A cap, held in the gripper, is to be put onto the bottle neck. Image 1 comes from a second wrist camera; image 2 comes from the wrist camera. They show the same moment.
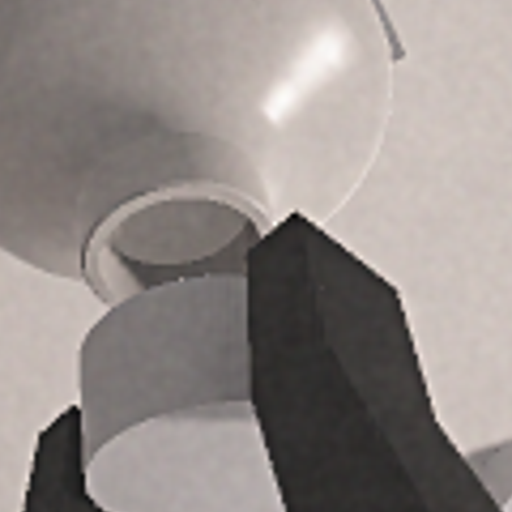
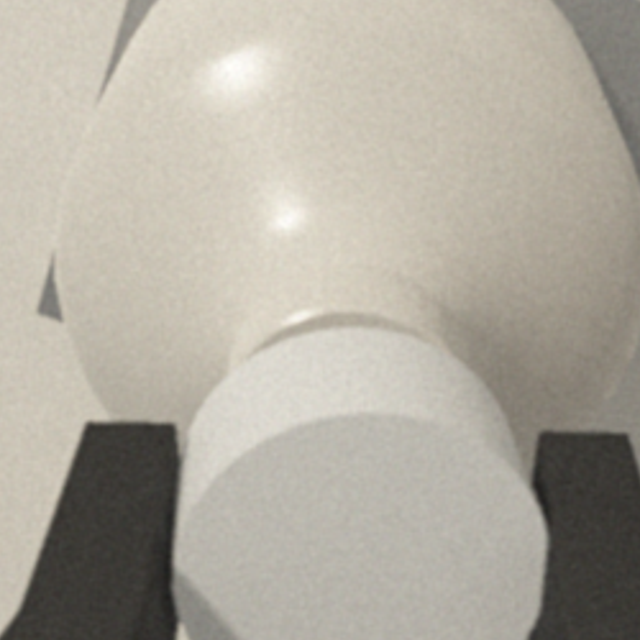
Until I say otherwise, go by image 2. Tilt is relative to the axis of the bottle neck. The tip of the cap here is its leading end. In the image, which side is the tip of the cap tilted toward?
Left
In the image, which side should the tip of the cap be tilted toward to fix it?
Right
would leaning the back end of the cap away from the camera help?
yes
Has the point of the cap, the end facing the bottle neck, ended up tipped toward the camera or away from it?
Away from it
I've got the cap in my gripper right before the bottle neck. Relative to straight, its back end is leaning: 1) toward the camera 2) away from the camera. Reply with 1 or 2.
1
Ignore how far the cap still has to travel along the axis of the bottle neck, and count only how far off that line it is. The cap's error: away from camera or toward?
Toward the camera.
